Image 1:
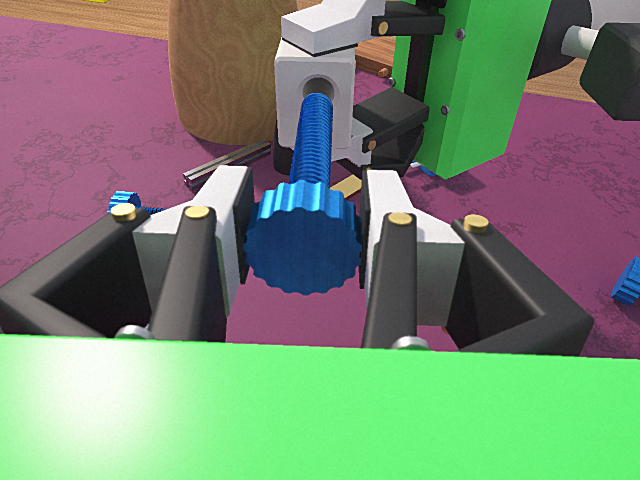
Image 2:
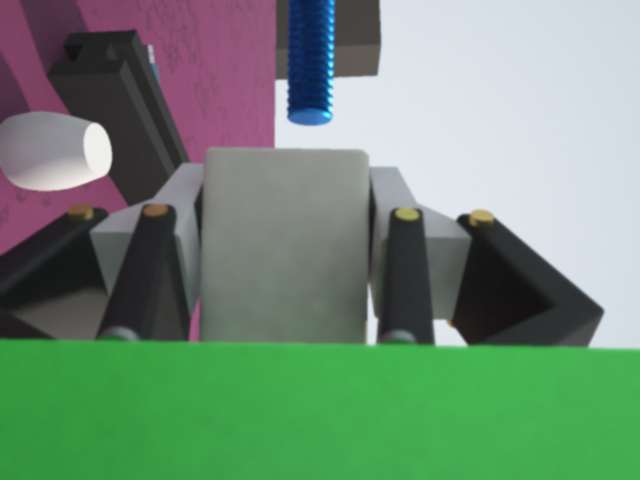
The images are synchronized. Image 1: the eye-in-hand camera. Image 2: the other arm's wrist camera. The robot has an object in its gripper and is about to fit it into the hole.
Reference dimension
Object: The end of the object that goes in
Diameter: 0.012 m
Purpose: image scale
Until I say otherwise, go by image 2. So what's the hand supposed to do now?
It's lined up and straight, so slide it straight in.
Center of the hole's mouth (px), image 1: (318, 95)
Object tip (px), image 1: (317, 107)
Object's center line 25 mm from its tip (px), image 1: (313, 141)
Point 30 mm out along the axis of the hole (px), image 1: (314, 133)
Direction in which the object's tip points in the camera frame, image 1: [0.04, -0.66, 0.75]
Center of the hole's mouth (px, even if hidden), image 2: (309, 160)
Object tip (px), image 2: (309, 119)
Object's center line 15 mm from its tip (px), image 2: (310, 61)
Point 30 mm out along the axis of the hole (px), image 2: (310, 44)
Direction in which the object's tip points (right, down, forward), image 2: [-0.01, 1.00, -0.05]
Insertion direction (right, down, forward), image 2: [-0.01, 1.00, -0.06]
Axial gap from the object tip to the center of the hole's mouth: 10 mm
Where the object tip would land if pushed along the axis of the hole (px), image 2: (308, 160)
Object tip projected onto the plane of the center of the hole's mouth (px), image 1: (318, 95)

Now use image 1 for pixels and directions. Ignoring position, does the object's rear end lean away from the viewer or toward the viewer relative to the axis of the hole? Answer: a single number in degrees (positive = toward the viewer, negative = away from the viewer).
0.0
